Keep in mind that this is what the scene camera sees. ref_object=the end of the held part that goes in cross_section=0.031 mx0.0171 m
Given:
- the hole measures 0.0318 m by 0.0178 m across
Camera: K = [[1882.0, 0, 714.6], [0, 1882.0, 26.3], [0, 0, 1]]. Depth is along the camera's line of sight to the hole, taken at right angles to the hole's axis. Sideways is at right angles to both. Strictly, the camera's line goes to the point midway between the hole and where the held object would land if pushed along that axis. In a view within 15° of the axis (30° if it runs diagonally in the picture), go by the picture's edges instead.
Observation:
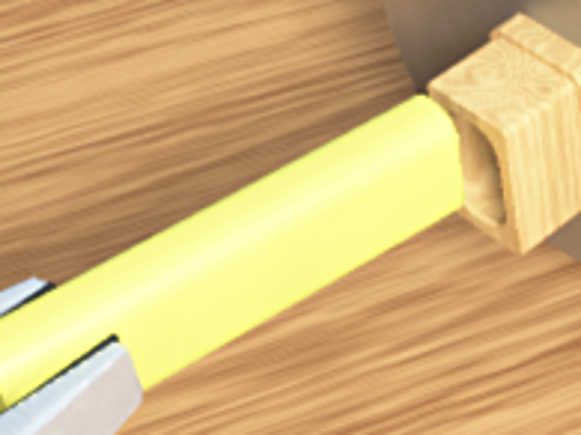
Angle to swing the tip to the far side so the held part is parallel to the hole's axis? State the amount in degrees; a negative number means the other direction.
2.9

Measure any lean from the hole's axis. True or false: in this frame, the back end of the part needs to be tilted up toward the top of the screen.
False
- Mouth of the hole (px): (474, 171)
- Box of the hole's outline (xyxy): [445, 116, 503, 224]
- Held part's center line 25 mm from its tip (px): (352, 199)
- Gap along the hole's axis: 4.9 mm
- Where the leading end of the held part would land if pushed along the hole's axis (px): (457, 139)
